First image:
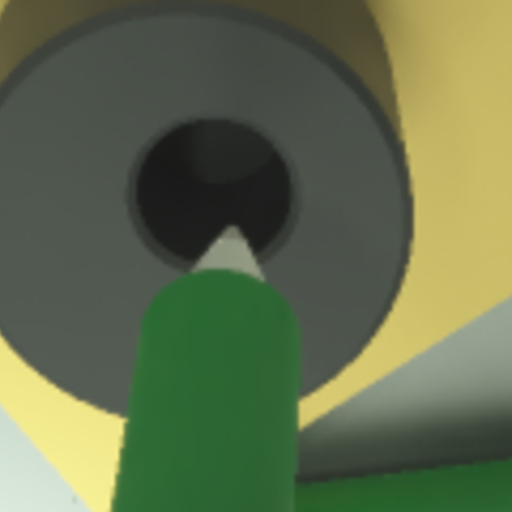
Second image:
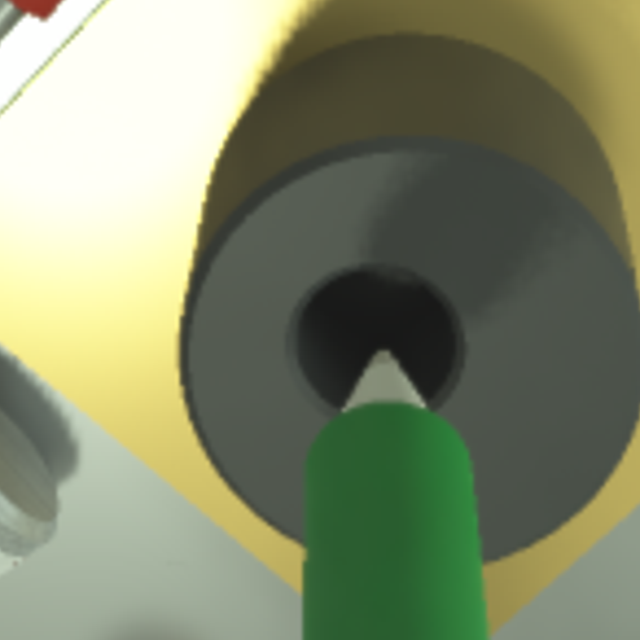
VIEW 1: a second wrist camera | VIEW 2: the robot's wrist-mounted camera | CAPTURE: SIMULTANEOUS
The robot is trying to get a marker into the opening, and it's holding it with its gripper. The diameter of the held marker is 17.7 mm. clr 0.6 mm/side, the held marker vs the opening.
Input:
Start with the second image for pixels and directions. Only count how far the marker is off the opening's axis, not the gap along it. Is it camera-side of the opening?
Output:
Yes.
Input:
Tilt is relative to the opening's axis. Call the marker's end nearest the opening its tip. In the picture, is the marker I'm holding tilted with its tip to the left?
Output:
Yes
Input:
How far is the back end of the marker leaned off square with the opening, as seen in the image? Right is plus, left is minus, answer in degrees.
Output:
1.8°
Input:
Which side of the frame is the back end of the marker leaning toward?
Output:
Right
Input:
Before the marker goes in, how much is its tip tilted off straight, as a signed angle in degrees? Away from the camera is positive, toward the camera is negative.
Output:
-2.6°
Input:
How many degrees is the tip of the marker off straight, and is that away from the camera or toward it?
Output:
2.6°, toward the camera
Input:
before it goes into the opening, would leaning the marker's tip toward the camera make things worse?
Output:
yes
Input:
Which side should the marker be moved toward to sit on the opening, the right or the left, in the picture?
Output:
left
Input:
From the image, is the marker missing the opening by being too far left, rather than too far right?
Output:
No
